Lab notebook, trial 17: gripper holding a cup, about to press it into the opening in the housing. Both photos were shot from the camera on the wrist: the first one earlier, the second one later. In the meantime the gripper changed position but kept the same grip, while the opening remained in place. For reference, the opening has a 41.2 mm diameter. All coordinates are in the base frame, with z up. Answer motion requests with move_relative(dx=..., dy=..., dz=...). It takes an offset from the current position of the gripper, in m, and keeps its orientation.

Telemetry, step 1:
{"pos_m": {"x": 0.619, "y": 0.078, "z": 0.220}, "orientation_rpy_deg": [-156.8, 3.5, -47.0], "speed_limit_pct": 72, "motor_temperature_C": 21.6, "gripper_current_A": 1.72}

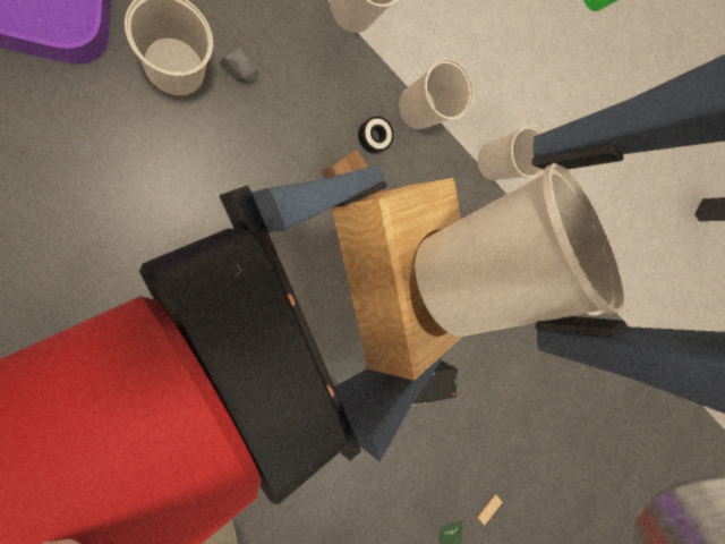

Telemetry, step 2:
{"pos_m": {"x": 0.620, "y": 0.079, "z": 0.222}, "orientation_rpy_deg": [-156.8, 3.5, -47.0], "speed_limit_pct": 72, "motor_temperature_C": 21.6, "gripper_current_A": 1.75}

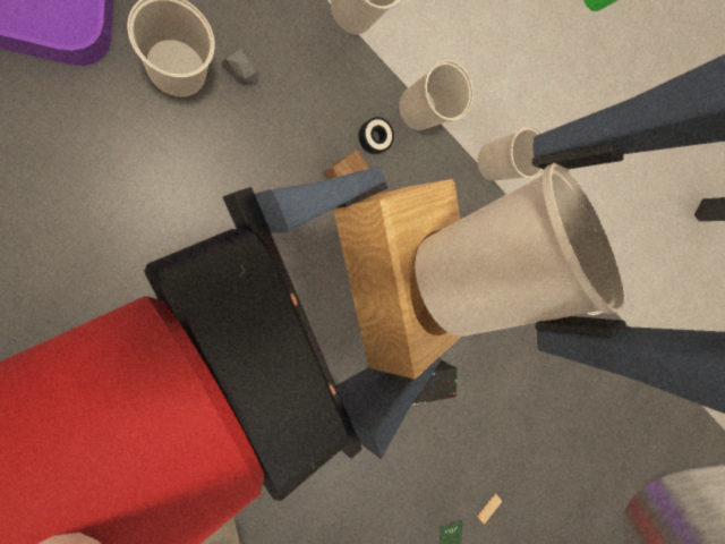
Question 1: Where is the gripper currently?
{"x": 0.620, "y": 0.079, "z": 0.222}
